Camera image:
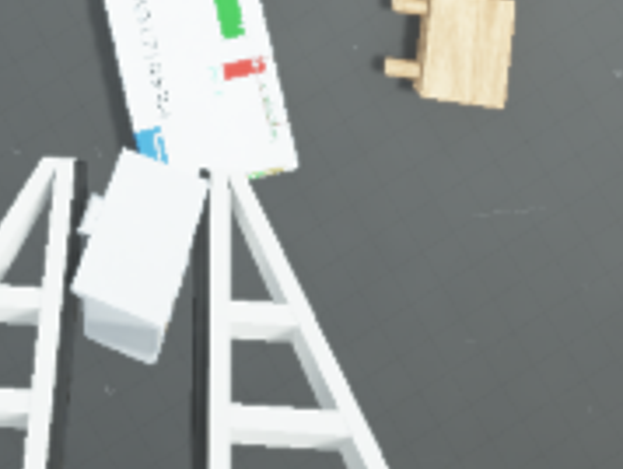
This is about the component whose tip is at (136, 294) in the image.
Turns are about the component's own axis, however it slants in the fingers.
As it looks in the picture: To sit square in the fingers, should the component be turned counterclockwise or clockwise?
Counterclockwise
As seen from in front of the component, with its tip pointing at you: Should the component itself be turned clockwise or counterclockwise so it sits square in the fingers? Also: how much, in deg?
17° clockwise
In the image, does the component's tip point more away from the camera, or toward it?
Away
